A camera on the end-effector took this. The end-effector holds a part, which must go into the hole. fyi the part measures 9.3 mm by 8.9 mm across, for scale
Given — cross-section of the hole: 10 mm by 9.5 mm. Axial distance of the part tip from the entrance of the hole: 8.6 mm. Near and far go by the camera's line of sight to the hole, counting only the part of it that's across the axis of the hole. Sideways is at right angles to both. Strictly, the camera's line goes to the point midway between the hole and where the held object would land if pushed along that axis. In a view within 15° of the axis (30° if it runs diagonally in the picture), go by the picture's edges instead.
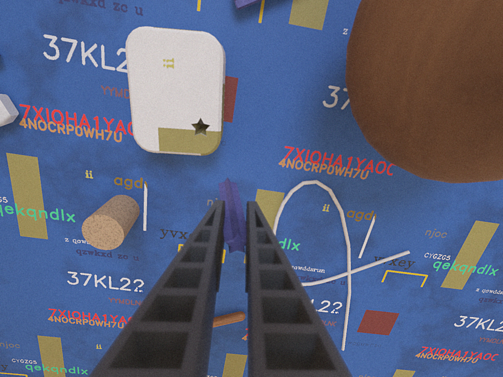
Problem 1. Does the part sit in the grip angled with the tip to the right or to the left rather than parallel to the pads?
Left
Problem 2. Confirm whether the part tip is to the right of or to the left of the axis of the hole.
Right
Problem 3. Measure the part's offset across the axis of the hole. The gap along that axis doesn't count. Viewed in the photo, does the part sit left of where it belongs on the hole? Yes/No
No
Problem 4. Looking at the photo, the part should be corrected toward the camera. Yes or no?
Yes
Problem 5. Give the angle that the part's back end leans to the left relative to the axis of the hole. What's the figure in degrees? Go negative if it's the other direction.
-8
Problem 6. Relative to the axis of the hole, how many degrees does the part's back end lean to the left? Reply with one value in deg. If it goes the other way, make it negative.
-8
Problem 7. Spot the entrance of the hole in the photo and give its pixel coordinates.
(200, 127)
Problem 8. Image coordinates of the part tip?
(227, 185)
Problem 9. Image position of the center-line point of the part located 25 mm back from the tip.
(231, 209)
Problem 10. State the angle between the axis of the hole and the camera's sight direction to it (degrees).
14
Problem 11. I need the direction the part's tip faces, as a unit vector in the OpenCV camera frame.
[-0.15, -0.44, 0.89]
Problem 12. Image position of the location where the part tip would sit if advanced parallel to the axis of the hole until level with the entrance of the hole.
(228, 179)
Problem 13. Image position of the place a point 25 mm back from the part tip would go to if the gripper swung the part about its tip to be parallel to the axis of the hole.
(224, 206)
